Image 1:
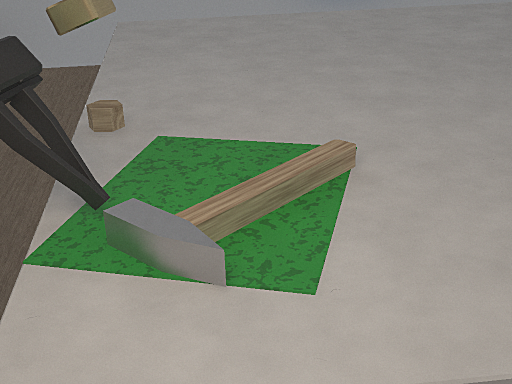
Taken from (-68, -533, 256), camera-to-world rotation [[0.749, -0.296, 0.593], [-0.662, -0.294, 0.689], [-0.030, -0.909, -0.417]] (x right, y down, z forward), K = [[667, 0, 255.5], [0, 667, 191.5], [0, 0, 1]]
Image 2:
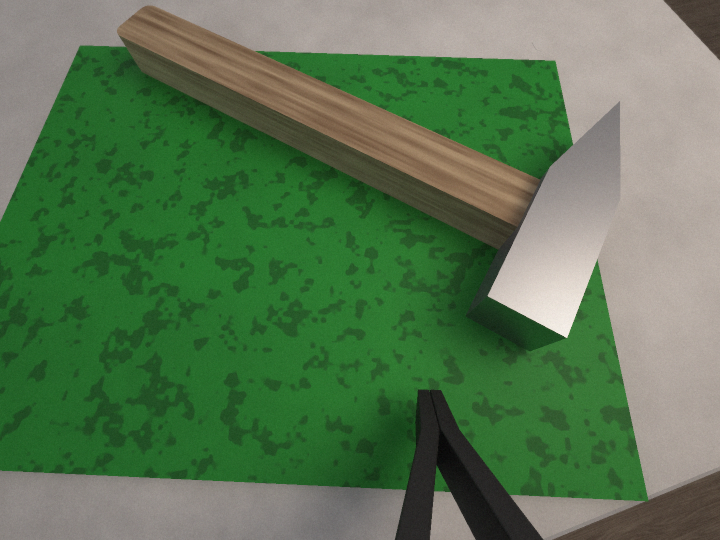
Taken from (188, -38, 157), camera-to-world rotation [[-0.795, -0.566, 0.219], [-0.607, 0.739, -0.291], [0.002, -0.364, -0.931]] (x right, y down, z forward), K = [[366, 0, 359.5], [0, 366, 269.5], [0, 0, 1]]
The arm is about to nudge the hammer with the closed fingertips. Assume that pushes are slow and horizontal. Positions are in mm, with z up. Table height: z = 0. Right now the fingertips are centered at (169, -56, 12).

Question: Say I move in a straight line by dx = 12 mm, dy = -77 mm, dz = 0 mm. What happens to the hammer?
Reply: It slides along with almost no turn.
